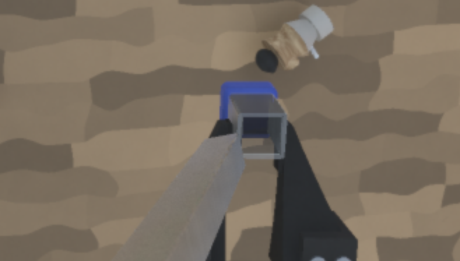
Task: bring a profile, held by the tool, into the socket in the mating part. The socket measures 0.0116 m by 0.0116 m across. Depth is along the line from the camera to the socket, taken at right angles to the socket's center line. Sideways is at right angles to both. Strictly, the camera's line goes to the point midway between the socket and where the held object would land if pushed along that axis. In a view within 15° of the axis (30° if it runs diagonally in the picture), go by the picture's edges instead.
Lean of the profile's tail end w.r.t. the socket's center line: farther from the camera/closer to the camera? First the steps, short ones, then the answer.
Leading end at [224, 153]
50 mm back along its center line: [196, 201]
If it were straight, that would be at [254, 236]
The difference has a component of 49.8 px closer to the camera
At about 4.18 px/mm, that's 49.8 / 4.18 = 11.9 mm
Its tail end leans asin(11.9 / 50) = 14° that way, so its leading end points farther from the camera
Answer: Closer
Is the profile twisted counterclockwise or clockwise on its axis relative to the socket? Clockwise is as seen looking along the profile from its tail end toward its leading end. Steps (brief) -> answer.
Across its leading end, its midline runs from [207, 156] to [242, 150]
Matched to the socket, that would run from [206, 151] to [242, 154]
So it's rolled about 15° counterclockwise
Answer: Counterclockwise
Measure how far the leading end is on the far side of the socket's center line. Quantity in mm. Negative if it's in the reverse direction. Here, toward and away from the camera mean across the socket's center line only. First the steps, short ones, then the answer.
Leading end at [224, 153], socket at [261, 136]
Gap along the axis ≈ 17.6 mm
Pushed straight in, it lands at [216, 132]
Its miss has a component of 20.9 px closer to the camera
Scale that way ≈ 3.07 px/mm
Offset = 20.9 / 3.07 = 6.8 mm
Answer: -6.8
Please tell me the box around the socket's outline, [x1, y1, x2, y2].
[241, 117, 282, 153]
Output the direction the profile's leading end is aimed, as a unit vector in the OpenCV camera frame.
[0.26, -0.17, 0.95]
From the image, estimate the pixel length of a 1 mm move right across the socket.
3.3
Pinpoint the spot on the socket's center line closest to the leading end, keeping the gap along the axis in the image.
[272, 157]
